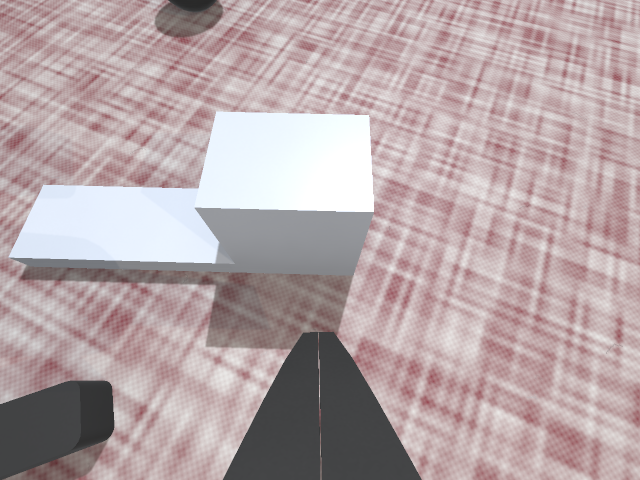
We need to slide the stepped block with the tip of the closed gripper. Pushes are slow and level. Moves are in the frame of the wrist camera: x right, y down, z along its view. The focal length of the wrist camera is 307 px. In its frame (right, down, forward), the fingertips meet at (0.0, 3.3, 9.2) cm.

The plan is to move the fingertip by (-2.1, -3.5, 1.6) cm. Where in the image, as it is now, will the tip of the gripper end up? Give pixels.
(259, 234)

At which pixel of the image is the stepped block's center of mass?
(247, 212)

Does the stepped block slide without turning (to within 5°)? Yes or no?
Yes

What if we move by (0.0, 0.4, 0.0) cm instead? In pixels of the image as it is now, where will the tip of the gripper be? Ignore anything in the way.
(318, 366)

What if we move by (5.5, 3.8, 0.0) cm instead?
(503, 479)

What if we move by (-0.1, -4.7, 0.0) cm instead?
(315, 195)

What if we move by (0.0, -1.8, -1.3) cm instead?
(318, 300)

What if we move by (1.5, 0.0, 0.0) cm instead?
(370, 351)
